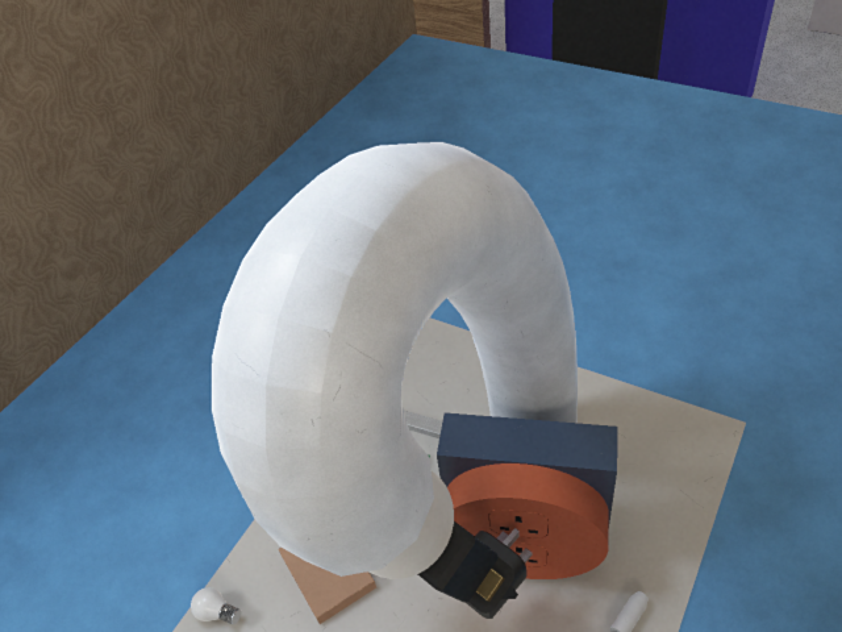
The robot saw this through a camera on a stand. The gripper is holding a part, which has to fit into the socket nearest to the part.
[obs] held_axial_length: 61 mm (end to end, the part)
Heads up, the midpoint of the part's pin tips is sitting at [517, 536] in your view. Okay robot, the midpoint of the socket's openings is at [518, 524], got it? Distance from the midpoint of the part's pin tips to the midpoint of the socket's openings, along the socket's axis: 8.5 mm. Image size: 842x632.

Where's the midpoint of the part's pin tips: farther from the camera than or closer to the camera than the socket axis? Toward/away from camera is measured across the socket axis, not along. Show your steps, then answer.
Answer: Tip at [517, 536], socket at [518, 524]
Gap along the axis ≈ 8.5 mm
Pushed straight in, it lands at [518, 526]
Its miss has a component of 2.4 px farther from the camera
Scale that way ≈ 0.63 px/mm
Offset = 2.4 / 0.63 = 3.8 mm
Answer: Farther

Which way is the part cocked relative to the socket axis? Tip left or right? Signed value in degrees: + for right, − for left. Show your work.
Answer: Tip at [517, 536]
20 mm back along its center line: [501, 555]
If it were straight, that would be at [515, 561]
The difference has a component of 14.5 px left
At about 1.35 px/mm, that's 14.5 / 1.35 = 10.7 mm
Its rear end leans asin(10.7 / 20) = 32° that way, so its tip points right
Answer: 32
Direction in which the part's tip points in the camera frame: [0.67, -0.58, 0.47]
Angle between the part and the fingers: 69 degrees
